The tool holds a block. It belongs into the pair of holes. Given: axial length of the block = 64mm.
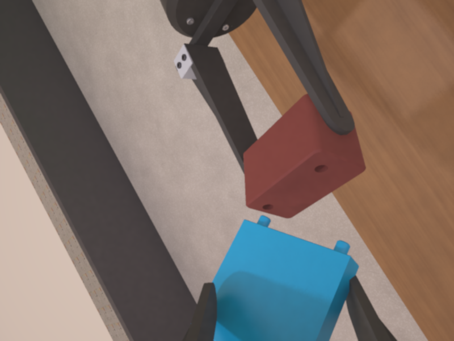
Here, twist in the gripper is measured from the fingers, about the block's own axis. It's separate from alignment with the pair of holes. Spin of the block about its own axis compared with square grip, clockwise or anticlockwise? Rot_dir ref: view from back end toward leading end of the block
anticlockwise

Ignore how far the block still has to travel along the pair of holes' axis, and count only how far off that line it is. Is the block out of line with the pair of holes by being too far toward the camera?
Yes

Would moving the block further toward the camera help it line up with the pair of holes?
No

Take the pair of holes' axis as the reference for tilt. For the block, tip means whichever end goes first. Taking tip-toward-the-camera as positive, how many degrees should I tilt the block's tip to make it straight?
-9.3 degrees

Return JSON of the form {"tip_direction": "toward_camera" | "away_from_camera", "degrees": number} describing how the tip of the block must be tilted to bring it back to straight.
{"tip_direction": "away_from_camera", "degrees": 9.3}

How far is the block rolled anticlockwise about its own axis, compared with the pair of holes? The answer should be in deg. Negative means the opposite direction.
-26.9
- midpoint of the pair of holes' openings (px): x=292, y=189
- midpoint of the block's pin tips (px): x=302, y=229
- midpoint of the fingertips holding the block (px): x=279, y=289
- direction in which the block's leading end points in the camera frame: [0.46, -0.84, 0.27]
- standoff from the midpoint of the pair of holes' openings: 2.5 cm
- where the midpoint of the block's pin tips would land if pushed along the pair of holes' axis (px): x=296, y=186
